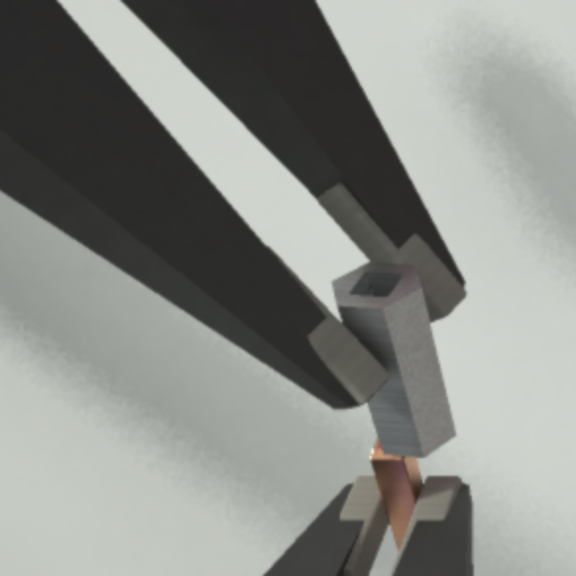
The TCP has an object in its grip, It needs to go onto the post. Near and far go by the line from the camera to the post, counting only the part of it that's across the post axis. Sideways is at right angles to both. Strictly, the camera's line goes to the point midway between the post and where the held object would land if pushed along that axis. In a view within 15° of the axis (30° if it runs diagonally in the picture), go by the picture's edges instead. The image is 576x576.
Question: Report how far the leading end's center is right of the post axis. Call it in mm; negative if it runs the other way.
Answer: 5.2
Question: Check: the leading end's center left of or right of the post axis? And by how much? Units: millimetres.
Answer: right, 5.2 mm
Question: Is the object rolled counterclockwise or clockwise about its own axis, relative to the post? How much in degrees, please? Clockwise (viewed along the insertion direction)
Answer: clockwise, 7.8°
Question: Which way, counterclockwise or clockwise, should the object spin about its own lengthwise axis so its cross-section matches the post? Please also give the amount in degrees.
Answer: counterclockwise, 7.8°
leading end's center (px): (417, 433)
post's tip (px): (389, 442)
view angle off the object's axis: 50.6°
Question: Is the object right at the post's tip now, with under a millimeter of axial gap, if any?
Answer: yes
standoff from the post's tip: 0.3 mm
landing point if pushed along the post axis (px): (417, 434)
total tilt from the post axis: 1.0°
